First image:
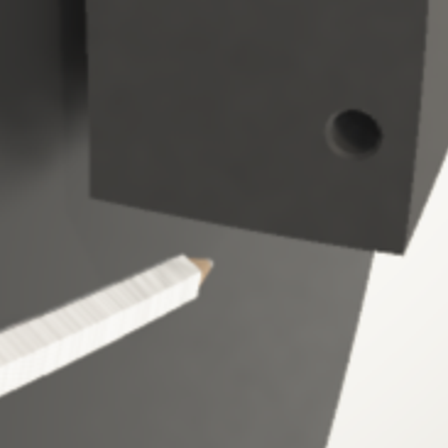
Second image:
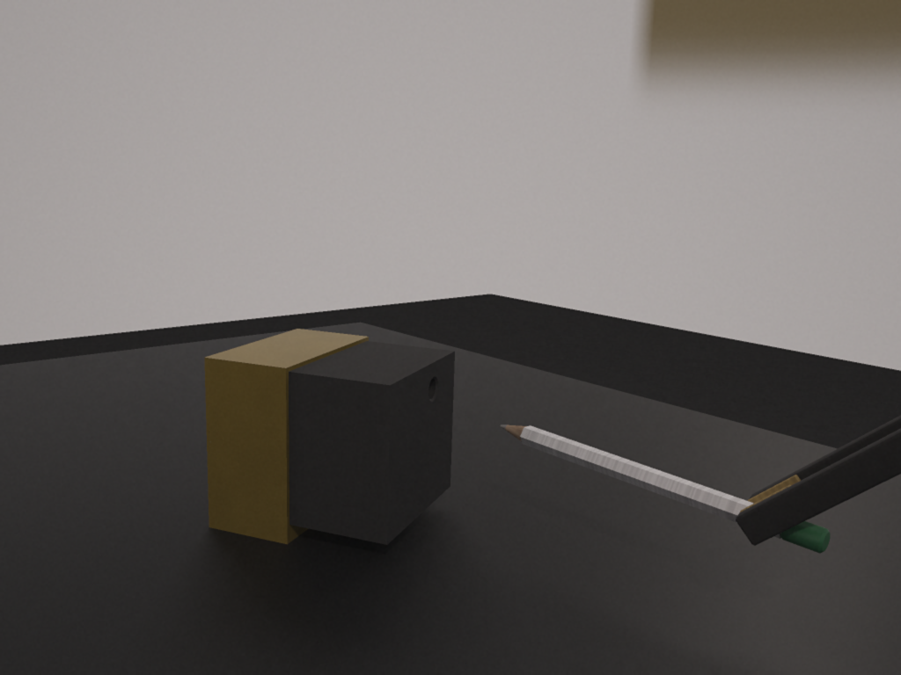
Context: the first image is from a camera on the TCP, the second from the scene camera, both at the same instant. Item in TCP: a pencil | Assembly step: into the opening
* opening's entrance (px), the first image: [353, 134]
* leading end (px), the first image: [211, 262]
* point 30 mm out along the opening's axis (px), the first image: [306, 217]
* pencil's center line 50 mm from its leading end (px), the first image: [83, 324]
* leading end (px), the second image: [500, 425]
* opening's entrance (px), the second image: [433, 388]
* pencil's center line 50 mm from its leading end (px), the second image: [589, 457]
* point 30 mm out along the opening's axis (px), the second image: [495, 397]
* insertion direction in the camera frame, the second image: [-0.93, -0.10, 0.35]
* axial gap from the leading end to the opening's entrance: 29 mm
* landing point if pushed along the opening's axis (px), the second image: [443, 417]
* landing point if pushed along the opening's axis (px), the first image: [264, 184]
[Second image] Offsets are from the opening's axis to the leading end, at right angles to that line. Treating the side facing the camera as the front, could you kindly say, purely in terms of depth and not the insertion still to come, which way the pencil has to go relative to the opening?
Toward the front
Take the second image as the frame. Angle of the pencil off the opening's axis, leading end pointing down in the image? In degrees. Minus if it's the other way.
-9
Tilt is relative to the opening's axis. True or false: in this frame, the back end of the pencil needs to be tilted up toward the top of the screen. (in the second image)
True
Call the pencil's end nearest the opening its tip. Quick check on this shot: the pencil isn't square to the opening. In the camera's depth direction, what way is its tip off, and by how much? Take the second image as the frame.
Away from the camera, 20°
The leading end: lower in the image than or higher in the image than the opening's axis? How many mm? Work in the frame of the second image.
lower, 13 mm
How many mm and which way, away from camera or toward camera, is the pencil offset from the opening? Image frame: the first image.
20 mm away from the camera.
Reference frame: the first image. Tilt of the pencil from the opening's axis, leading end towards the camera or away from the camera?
away
